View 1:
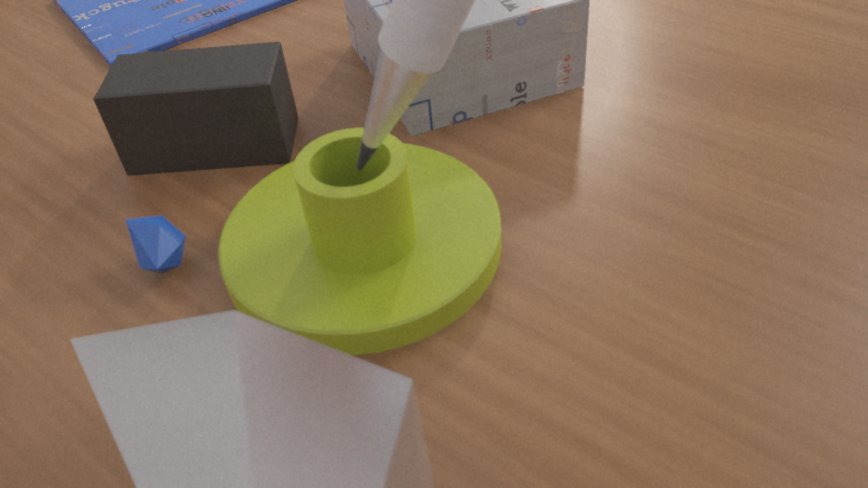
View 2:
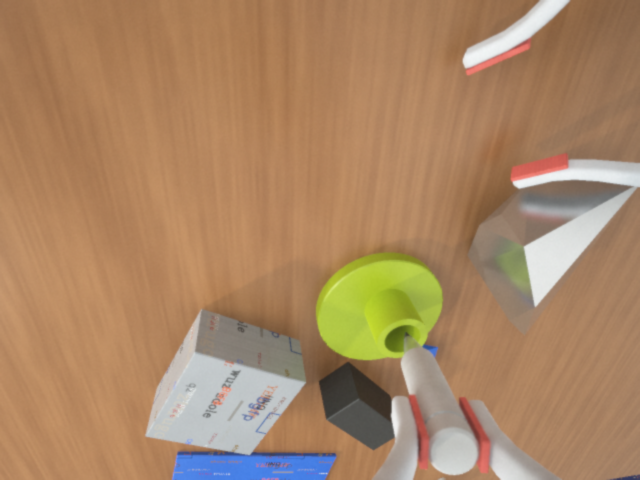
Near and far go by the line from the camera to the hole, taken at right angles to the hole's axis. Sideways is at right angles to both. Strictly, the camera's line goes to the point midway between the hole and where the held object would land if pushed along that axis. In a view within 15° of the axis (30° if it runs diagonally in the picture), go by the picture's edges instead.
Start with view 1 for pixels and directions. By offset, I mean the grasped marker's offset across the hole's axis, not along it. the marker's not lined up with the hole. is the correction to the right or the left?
to the left

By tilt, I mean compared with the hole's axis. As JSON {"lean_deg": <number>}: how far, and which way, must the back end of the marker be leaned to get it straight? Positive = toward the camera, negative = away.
{"lean_deg": -9}

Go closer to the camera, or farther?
Farther.

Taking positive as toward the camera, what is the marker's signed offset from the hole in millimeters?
+4.6 mm

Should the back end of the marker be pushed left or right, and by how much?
Left, 25°

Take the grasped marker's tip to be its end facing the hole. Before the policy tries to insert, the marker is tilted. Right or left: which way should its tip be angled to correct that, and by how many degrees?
Right, 25 degrees

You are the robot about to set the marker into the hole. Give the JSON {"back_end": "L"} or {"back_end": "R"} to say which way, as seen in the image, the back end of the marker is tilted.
{"back_end": "R"}
